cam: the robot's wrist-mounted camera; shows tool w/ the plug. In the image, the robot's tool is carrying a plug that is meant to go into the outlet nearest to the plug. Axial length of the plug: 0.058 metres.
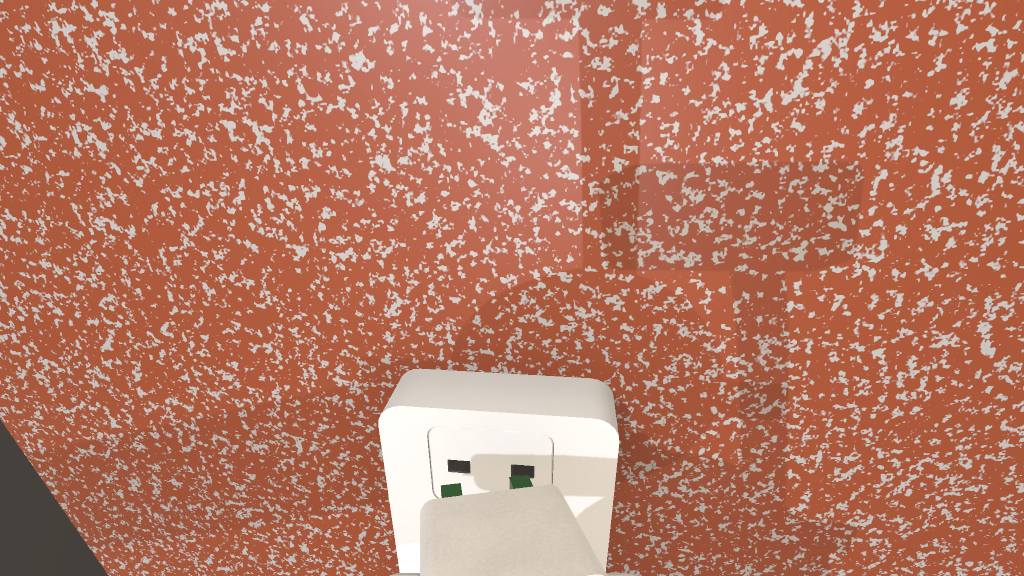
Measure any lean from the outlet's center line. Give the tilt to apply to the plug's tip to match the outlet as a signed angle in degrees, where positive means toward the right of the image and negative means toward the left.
+13°
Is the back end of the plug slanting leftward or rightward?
It slants rightward.
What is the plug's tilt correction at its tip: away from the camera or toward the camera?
The tip needs 21° toward the camera.
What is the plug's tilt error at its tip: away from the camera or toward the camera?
The tip is off by 21° away from the camera.
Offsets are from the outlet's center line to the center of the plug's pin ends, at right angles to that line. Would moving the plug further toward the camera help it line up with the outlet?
No
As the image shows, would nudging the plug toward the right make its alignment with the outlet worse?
No
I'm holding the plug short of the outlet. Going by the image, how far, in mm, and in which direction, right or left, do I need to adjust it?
1 mm, right
